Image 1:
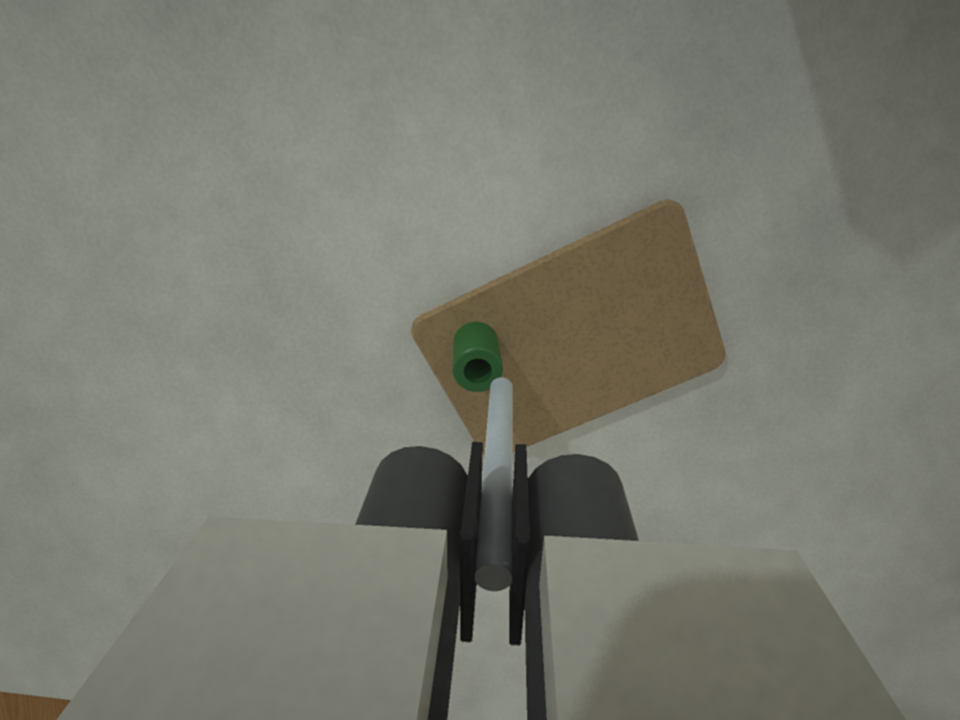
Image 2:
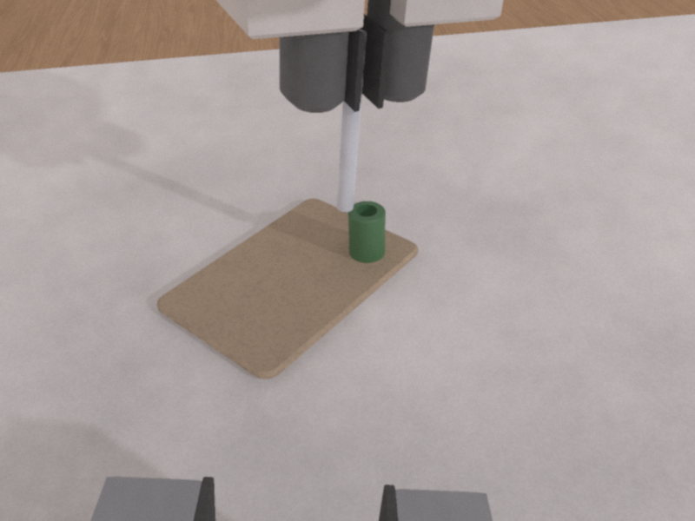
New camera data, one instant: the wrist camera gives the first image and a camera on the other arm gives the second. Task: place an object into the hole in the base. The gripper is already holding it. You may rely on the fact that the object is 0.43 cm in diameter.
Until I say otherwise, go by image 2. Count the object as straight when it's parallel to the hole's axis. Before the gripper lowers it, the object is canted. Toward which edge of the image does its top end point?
Right
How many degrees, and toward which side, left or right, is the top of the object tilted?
5 degrees, right
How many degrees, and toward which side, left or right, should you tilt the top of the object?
5 degrees, left
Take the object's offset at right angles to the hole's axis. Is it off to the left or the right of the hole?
left
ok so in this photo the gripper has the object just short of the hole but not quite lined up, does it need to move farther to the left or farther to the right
farther to the right
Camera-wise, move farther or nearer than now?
Nearer
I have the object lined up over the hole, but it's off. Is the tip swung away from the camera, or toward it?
Toward the camera.
